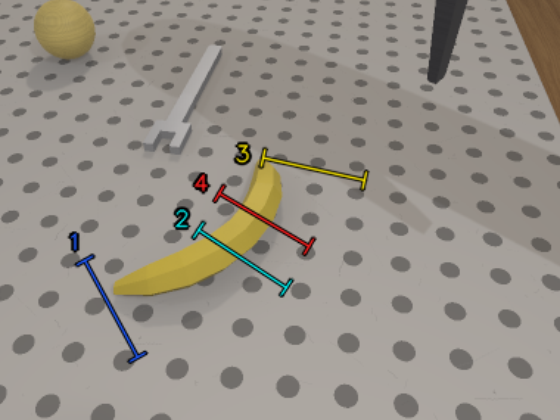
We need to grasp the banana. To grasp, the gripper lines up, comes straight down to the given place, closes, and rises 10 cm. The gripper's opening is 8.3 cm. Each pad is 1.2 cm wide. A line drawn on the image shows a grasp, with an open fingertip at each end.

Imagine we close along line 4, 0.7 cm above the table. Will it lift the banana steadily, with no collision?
Yes
